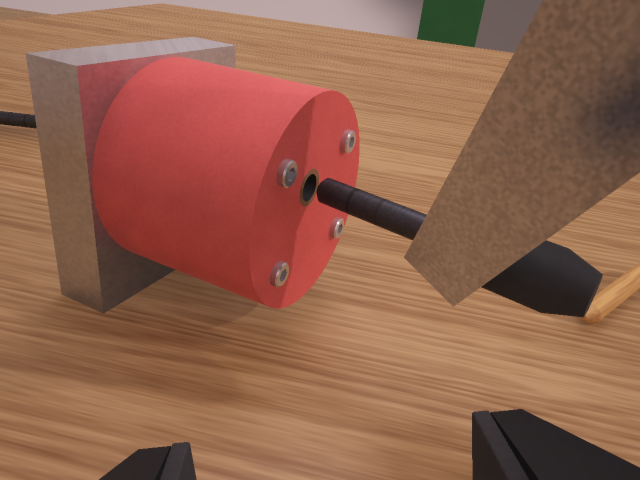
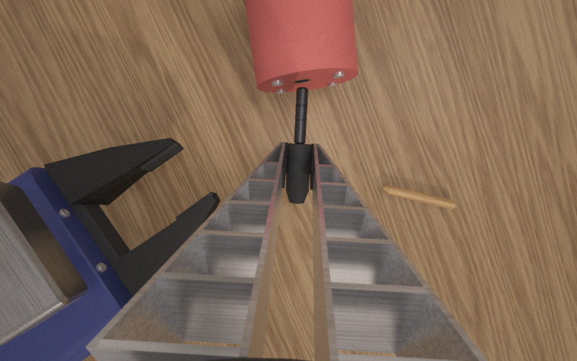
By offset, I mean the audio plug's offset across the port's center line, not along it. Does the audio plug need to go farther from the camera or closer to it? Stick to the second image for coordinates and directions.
Farther from the camera, by 1 mm.

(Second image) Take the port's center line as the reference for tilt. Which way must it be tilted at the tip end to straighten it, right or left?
left

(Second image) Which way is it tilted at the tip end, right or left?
right

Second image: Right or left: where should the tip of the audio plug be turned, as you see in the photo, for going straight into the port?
left
